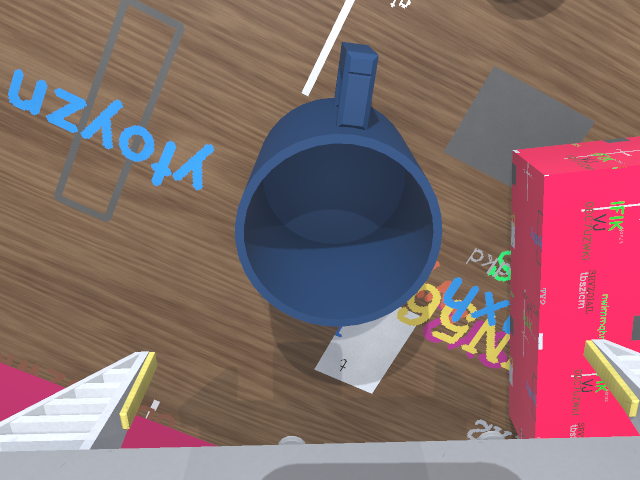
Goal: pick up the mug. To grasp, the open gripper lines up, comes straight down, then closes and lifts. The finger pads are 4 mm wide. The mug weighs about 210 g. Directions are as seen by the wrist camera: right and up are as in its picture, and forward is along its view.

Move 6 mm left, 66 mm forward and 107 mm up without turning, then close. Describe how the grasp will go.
The fingers miss it, and close on air.

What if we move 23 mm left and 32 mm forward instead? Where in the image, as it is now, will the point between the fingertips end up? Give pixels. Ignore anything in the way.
(286, 332)

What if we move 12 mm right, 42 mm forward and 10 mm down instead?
(396, 359)
